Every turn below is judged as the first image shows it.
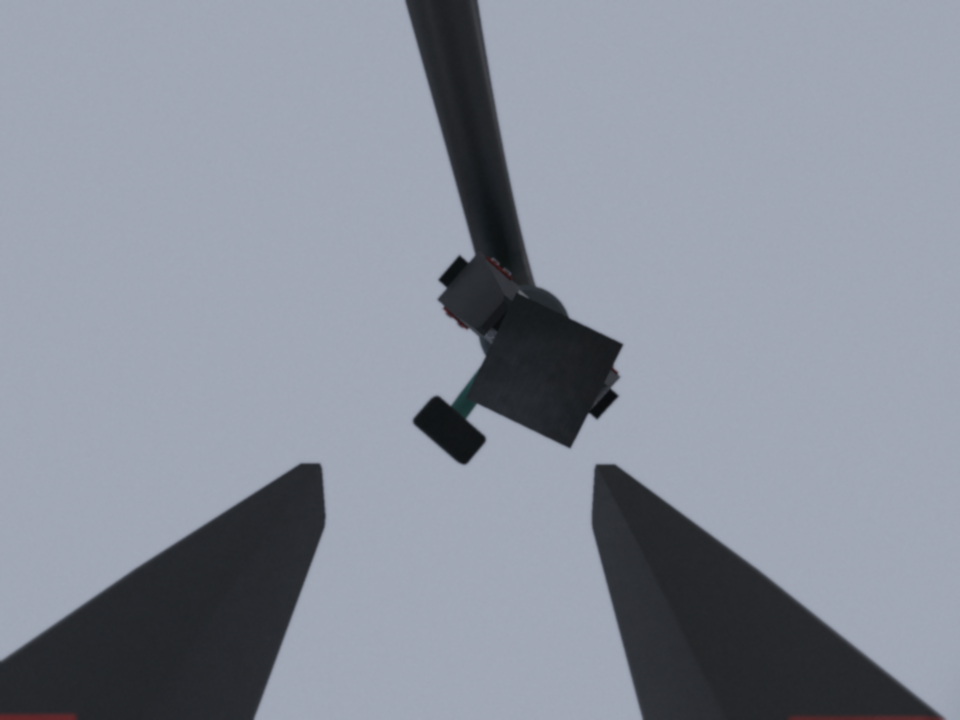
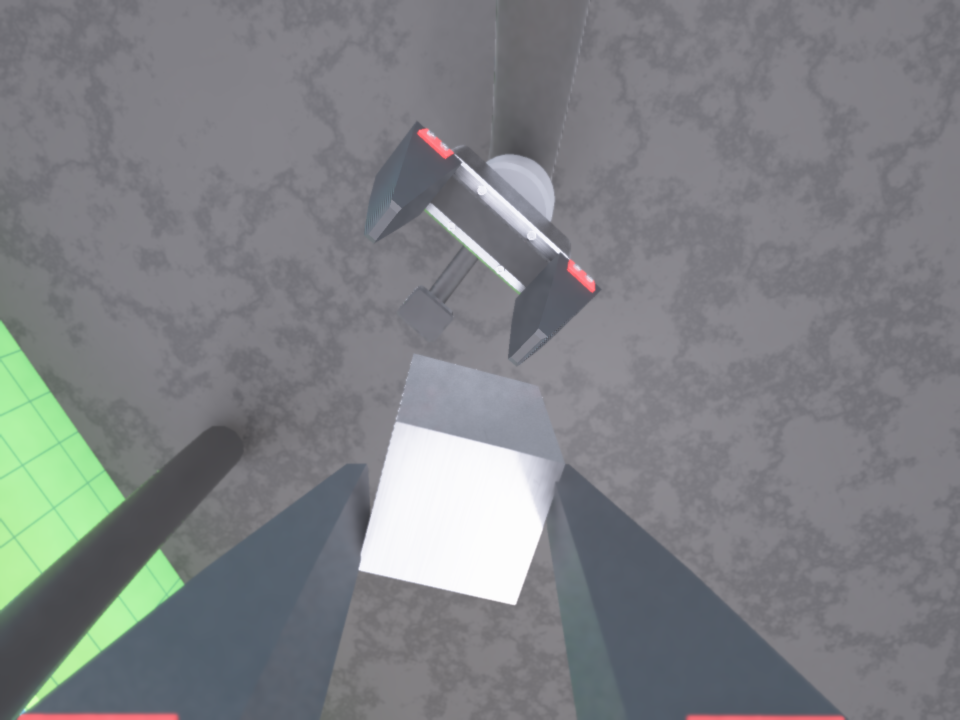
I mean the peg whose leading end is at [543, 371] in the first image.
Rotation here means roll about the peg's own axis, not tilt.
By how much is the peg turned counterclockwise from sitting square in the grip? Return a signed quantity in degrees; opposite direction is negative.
15.7
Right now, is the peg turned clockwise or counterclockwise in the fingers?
Counterclockwise
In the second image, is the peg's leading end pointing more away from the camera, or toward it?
Away
